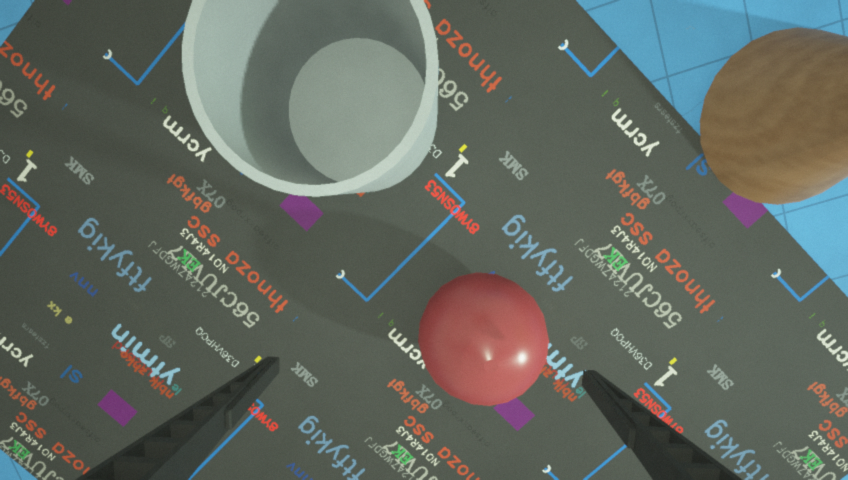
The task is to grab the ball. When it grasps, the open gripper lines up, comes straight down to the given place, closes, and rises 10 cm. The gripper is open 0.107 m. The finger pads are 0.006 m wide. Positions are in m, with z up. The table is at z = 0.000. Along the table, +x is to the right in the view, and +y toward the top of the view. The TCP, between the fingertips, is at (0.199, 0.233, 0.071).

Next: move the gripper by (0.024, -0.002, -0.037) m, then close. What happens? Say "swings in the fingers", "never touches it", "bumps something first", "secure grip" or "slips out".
secure grip

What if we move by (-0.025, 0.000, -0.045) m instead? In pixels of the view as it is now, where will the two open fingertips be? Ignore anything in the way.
(267, 319) and (492, 328)

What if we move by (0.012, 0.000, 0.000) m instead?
(312, 364) and (616, 377)

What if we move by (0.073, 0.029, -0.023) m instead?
(479, 273) and (751, 283)

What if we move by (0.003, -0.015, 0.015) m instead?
(270, 430) and (605, 446)

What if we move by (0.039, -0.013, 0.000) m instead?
(388, 400) and (691, 414)

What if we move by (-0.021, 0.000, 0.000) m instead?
(222, 363) and (521, 376)

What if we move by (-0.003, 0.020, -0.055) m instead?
(316, 274) and (534, 282)
